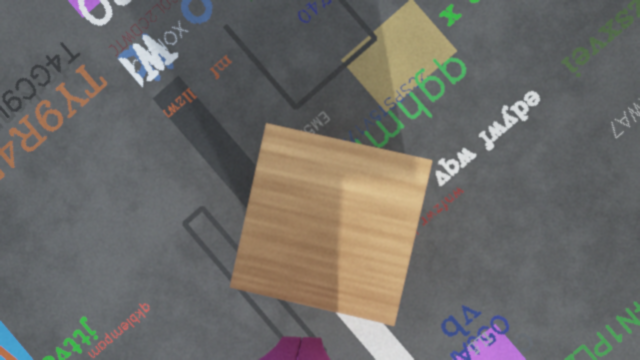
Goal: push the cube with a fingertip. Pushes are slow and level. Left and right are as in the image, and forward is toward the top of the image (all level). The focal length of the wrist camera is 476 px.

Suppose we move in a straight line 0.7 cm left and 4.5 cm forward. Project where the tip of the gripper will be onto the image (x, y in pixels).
[280, 200]

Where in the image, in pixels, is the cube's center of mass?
[331, 216]

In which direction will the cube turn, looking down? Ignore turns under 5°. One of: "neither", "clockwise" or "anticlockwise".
clockwise
